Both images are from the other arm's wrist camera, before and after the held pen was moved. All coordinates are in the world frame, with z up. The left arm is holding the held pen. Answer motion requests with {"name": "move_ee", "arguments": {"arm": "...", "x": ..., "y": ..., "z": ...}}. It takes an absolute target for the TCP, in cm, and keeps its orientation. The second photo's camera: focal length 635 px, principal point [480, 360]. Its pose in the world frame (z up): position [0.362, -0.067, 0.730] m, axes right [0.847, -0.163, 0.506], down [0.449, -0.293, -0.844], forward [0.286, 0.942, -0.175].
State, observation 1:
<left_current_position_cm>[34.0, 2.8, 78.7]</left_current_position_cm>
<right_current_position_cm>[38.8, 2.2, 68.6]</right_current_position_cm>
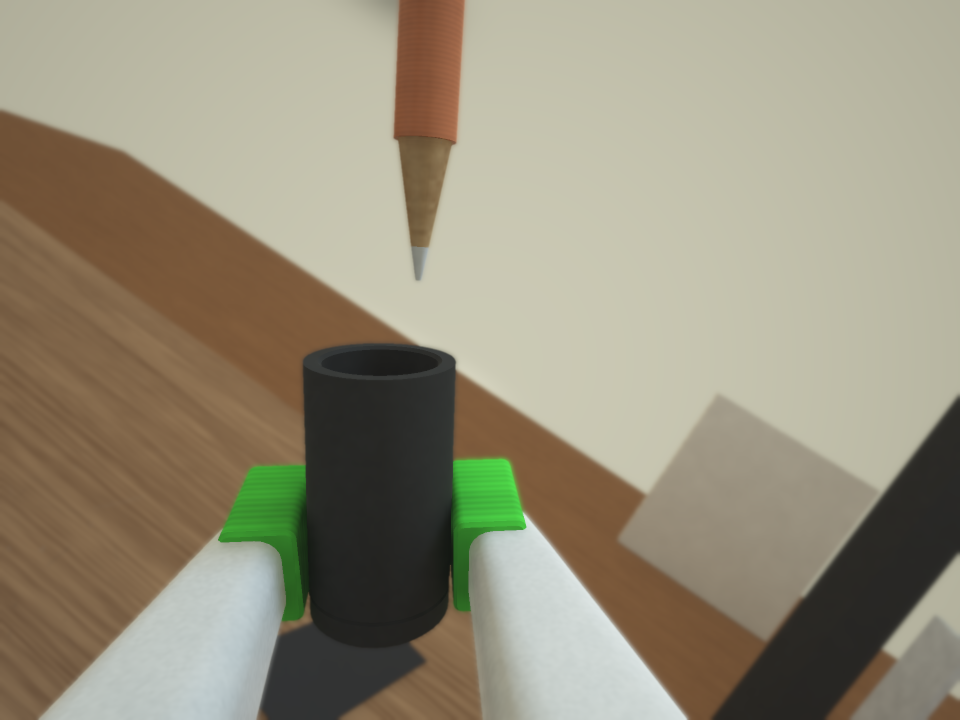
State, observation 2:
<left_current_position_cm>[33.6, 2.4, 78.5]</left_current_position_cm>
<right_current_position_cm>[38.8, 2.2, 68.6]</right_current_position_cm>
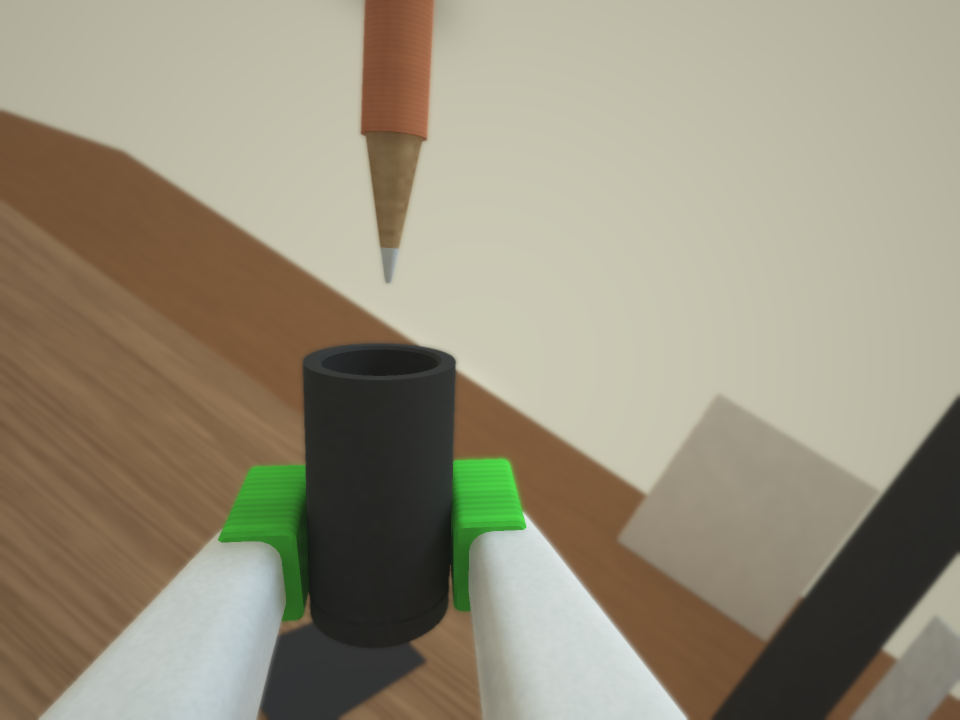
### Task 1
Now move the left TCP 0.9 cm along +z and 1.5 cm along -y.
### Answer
{"name": "move_ee", "arguments": {"arm": "left", "x": 33.6, "y": 0.9, "z": 79.4}}
